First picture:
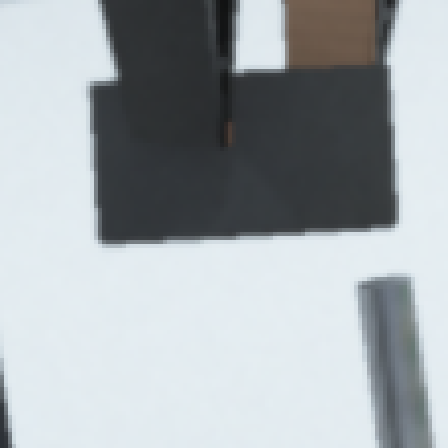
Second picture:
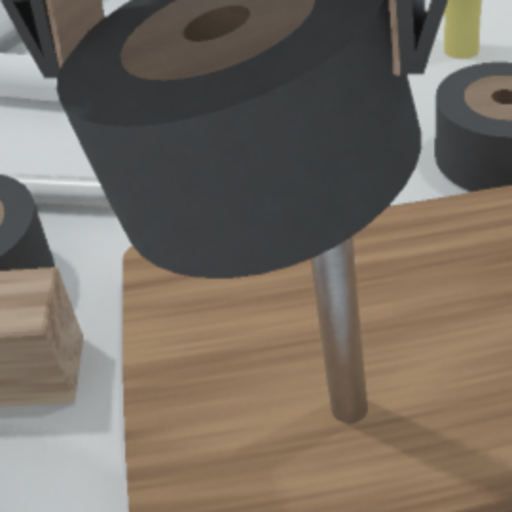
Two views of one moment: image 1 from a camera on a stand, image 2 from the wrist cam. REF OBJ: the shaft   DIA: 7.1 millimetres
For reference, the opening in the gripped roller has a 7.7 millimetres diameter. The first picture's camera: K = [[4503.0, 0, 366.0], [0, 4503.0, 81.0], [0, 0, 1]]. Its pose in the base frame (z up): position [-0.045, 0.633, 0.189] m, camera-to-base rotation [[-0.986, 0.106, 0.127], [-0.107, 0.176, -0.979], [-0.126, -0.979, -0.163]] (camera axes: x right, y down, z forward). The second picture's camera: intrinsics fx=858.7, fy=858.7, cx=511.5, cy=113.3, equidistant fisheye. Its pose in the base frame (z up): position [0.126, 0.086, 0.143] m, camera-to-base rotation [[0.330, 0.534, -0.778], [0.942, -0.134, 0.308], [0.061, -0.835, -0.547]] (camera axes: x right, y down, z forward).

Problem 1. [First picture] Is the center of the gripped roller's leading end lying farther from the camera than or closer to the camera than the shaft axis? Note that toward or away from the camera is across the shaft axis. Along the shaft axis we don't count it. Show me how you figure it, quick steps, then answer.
The first picture: bottom at (248, 237), shaft at (384, 282)
The second picture: bottom at (269, 170), shaft at (320, 120)
Let g be the gap along the axis, d the offset away from the first picture's camera, and s the offset to the right in the first picture
s ≈ -15.9 mm
In the first picture it looks 7.6 mm out along the axis: 0.98 g + 0.21 d = 7.6
In the second picture it looks -6.6 mm across the axis (right is positive): -0.97 d - 0.25 s = -6.6
Solving: g = 5.4 mm, d = 10.9 mm
Answer: farther
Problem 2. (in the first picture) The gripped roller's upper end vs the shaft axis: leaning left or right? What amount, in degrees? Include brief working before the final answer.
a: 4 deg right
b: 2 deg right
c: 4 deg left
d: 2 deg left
Bottom at (248, 237)
20 mm back along its center line: (239, 77)
If it were straight, that would be at (227, 80)
The difference has a component of 11.7 px right
At about 8.05 px/mm, that's 11.7 / 8.05 = 1.5 mm
Its upper end leans asin(1.5 / 20) = 4° that way, so its bottom points left
Answer: a
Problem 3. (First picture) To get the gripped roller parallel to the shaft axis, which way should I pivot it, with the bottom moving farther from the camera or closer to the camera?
farther
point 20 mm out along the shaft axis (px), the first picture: (363, 122)
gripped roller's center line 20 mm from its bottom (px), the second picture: (217, 25)
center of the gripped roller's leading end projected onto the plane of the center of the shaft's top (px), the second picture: (274, 206)
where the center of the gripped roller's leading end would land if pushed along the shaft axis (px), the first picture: (254, 280)
